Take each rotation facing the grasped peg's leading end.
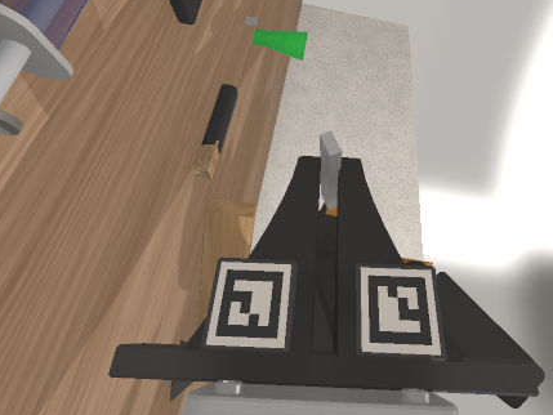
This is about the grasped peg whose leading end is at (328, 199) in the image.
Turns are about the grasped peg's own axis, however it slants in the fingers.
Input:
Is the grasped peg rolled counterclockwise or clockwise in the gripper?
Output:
clockwise
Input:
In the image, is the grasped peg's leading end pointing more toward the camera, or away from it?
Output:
away
